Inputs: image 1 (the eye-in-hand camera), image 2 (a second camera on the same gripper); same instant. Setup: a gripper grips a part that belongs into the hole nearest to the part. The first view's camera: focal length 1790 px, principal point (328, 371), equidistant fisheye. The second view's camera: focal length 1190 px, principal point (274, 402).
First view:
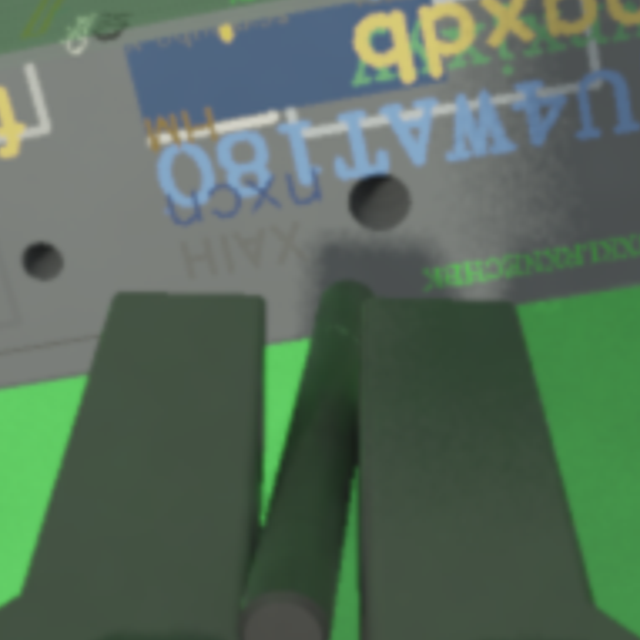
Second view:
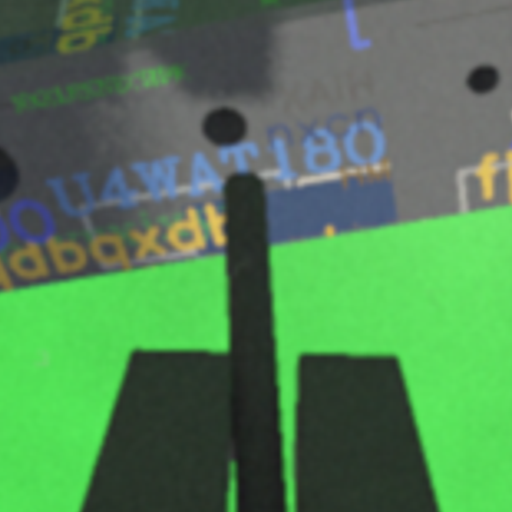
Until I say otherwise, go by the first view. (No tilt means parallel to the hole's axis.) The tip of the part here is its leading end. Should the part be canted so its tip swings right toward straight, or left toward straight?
Left
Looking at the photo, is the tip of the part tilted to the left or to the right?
To the right.
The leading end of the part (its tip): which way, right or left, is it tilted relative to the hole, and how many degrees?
Right, 2°
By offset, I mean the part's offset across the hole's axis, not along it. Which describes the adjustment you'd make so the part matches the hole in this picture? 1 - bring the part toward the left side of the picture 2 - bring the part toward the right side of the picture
2
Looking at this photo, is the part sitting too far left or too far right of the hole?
It's sitting too far left.
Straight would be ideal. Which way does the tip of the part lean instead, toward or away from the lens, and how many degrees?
Away from the lens, 10°
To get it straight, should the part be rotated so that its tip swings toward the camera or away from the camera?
Toward the camera
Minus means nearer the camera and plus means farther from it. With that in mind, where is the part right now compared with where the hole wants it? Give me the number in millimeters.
+2 mm
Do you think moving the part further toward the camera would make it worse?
No
